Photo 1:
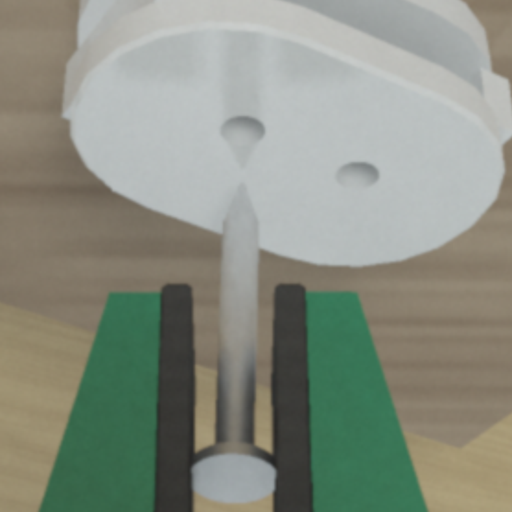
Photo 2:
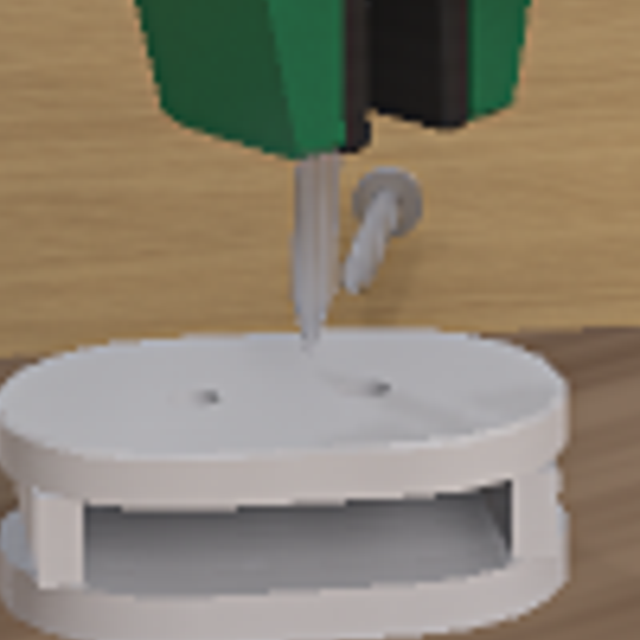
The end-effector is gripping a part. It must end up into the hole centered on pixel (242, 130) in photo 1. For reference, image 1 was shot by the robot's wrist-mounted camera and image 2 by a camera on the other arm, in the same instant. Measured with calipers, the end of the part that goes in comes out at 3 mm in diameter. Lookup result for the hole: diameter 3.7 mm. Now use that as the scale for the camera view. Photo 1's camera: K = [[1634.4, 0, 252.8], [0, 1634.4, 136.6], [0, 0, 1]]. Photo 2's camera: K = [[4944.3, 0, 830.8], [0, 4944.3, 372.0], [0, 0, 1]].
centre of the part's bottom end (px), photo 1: [242, 183]
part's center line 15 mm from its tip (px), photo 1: [237, 327]
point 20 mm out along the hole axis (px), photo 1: [242, 338]
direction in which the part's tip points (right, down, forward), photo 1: [0.02, -0.72, 0.69]
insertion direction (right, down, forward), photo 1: [0.00, -0.77, 0.64]
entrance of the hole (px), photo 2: [362, 388]
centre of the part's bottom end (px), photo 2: [309, 353]
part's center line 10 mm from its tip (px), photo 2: [316, 212]
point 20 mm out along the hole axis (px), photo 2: [359, 96]
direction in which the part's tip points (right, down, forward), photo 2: [-0.08, 0.94, 0.34]
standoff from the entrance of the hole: 1.1 mm
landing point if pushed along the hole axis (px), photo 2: [309, 368]
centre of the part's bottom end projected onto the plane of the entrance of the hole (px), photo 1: [242, 174]
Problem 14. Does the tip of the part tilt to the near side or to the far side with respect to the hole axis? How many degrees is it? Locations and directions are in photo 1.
4 deg to the far side
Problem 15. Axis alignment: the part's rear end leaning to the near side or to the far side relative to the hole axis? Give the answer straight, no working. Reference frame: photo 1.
near side
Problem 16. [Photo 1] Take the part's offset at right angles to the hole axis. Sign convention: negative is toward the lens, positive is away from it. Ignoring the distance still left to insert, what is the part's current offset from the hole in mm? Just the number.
5.7
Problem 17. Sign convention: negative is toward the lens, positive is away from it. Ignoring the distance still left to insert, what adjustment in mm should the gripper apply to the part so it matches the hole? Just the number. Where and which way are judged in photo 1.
-5.7
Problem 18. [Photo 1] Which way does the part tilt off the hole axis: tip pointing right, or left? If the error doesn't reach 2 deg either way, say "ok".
ok
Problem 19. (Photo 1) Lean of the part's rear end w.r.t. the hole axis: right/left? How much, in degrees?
1 deg left
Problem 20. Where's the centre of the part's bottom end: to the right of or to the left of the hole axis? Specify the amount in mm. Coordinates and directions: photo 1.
0.0 mm
